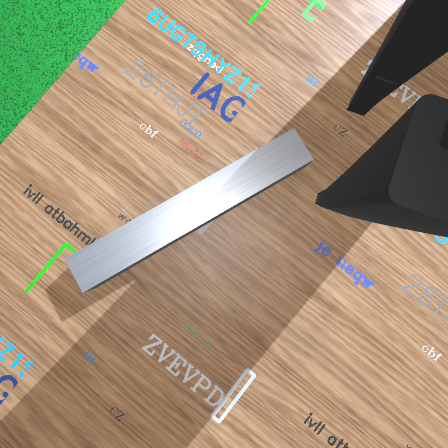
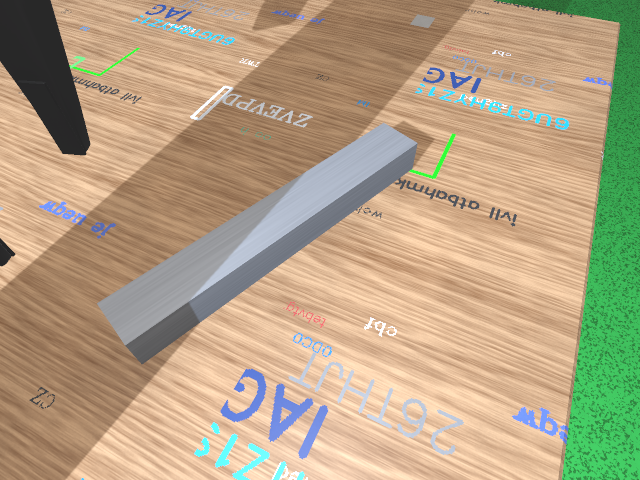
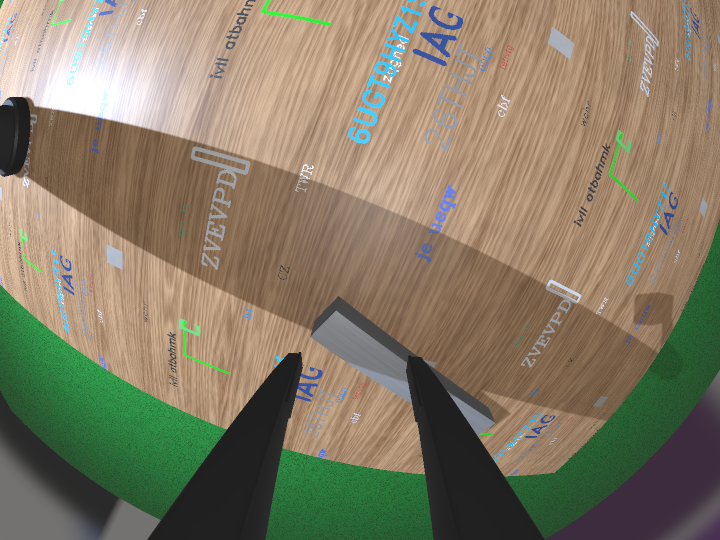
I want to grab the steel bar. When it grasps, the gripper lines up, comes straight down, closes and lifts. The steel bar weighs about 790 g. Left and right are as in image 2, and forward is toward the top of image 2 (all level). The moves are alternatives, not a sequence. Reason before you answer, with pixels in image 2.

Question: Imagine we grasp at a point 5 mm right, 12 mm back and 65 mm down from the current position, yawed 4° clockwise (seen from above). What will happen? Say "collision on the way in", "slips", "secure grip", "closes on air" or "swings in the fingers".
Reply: Open fingertips: (90, 363) and (140, 272)
Their height above the table: 8 mm
Way in: clear.
The fingers overlap it by 12 mm from their tips.
They meet a corner or a slope.
That's too steep for friction to hold.
Answer: slips

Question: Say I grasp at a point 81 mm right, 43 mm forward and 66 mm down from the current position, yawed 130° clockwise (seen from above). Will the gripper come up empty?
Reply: Open fingertips: (260, 200) and (316, 251)
Their height above the table: 7 mm
Way in: clear.
The fingers overlap it by 13 mm from their tips.
Width at the pads: 26 mm
Once gripped, the pads press on it head-on.
Weight: about 790 g
Center of mass: (282, 224), 3 mm horizontally from the middle of where it's gripped
The pads can hold that.
Answer: No.
